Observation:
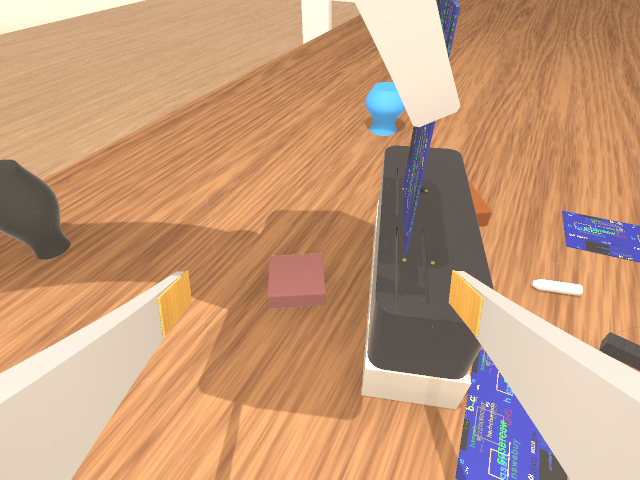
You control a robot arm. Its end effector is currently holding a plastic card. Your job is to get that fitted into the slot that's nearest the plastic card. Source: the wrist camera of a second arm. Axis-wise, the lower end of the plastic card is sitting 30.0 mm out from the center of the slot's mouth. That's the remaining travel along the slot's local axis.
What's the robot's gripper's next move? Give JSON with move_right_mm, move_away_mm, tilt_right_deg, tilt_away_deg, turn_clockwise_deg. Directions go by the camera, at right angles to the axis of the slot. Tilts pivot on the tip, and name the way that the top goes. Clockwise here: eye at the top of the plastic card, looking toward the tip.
{"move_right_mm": 0.2, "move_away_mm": 0.0, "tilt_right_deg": 0, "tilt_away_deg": 0, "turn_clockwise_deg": 0}
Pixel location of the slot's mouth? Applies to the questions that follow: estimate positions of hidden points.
[396, 259]
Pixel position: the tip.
[405, 214]
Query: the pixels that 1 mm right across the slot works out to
2.0
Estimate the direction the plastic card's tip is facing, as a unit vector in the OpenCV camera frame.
[0.02, 0.72, 0.70]
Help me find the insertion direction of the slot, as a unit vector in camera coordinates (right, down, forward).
[0.02, 0.72, 0.70]
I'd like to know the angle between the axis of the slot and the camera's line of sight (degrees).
46°
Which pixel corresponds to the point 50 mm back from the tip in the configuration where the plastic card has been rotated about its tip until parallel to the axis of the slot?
[425, 107]
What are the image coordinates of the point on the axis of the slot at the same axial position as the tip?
[405, 214]
